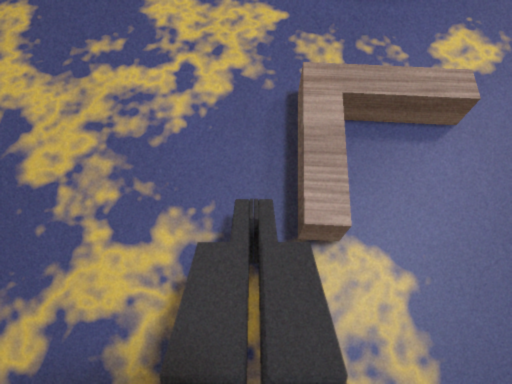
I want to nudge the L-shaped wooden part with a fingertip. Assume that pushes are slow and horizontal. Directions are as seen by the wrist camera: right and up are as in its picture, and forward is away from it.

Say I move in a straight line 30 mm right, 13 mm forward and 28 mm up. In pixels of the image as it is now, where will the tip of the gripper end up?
(312, 163)

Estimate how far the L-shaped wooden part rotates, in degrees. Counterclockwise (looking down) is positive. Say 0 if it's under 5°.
15
